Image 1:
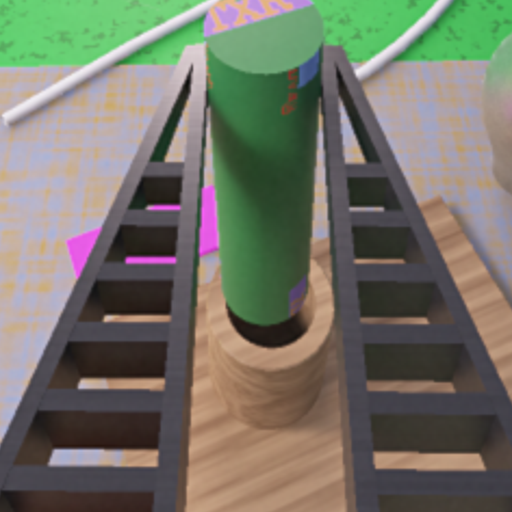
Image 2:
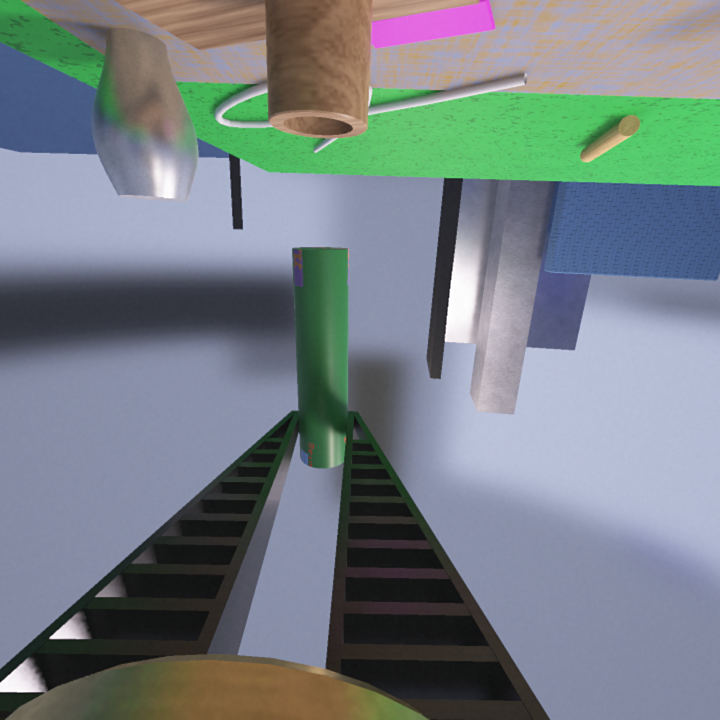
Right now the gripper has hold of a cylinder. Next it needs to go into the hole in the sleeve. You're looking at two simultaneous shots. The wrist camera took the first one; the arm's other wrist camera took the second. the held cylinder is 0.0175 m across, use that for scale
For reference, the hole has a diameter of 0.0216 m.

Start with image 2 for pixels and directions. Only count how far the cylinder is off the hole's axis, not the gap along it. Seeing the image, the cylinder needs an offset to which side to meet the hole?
The left

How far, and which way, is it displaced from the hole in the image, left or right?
1.0 mm right

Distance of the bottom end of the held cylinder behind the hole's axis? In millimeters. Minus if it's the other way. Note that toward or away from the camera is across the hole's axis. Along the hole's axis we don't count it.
-12.6

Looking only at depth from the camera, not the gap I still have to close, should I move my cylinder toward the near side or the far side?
Toward the far side.

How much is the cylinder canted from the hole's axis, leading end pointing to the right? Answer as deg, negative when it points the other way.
-2

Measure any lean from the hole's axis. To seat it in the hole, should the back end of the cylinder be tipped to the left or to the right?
left

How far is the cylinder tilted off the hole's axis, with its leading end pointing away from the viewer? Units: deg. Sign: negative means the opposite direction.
-1
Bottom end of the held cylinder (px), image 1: (264, 280)
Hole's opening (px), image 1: (270, 301)
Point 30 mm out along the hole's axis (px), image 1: (274, 237)
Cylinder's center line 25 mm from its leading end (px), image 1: (264, 211)
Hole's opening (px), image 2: (318, 126)
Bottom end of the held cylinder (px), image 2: (320, 248)
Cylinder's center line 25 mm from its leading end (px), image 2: (321, 327)
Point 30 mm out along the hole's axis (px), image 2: (317, 228)
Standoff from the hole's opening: 36.0 mm
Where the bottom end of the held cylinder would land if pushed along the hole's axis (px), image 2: (322, 115)
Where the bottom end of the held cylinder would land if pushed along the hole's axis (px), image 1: (261, 356)

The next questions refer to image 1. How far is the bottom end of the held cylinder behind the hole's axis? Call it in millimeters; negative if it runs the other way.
-12.6

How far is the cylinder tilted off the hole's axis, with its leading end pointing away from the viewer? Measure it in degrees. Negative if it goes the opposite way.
-1
